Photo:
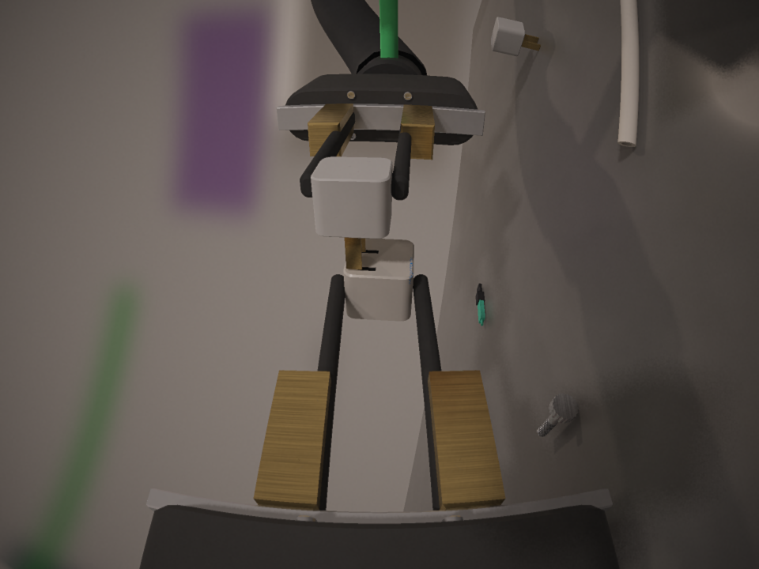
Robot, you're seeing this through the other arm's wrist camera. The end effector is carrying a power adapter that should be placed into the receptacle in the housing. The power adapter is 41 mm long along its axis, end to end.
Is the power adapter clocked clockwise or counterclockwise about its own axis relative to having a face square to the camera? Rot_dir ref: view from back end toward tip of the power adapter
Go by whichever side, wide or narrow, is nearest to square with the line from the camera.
Clockwise
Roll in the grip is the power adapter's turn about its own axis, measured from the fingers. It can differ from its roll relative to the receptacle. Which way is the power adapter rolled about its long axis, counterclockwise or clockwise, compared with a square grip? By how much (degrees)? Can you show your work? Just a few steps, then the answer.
Across its tip, its midline runs from [348, 259] to [363, 260]
Square in the fingers, that would run from [348, 259] to [363, 260]
So it's rolled about 0°
Final answer: 0 degrees
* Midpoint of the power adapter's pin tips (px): [356, 259]
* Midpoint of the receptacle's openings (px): [368, 260]
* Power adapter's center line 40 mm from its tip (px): [353, 169]
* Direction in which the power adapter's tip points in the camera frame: [0.00, 0.78, 0.62]
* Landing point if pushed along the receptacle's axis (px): [356, 261]
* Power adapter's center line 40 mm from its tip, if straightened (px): [352, 169]
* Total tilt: 0 degrees
